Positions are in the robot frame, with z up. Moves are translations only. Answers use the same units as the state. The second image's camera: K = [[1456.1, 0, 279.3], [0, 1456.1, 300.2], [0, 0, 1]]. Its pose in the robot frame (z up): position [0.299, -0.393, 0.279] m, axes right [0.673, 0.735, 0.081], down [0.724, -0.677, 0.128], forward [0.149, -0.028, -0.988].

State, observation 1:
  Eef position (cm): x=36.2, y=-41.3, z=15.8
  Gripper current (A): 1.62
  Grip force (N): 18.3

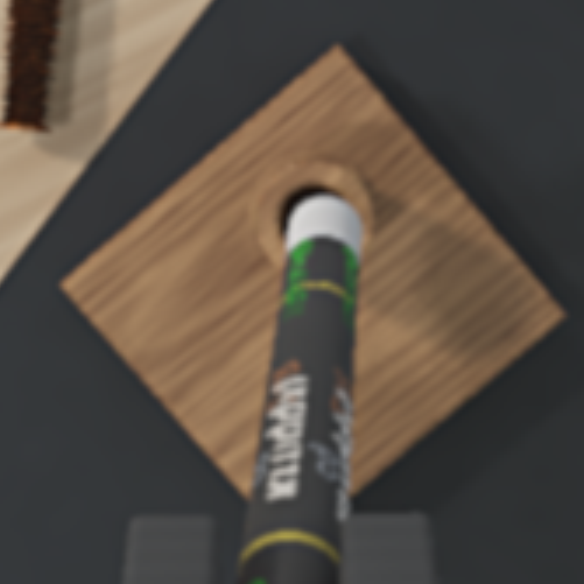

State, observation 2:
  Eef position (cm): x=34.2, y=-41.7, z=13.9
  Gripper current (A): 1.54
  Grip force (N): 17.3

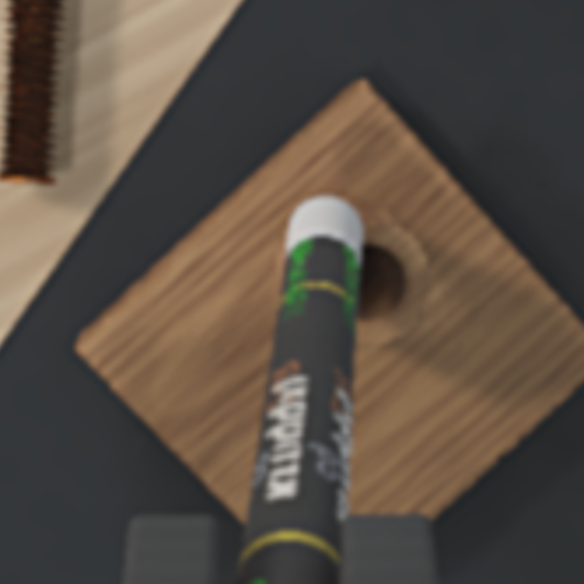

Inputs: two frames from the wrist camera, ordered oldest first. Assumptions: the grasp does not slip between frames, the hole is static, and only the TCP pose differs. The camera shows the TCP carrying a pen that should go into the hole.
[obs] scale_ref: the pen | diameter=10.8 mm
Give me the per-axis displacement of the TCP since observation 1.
x=-2.0, y=-0.4, z=-1.9

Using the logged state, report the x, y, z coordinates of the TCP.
x=34.2, y=-41.7, z=13.9
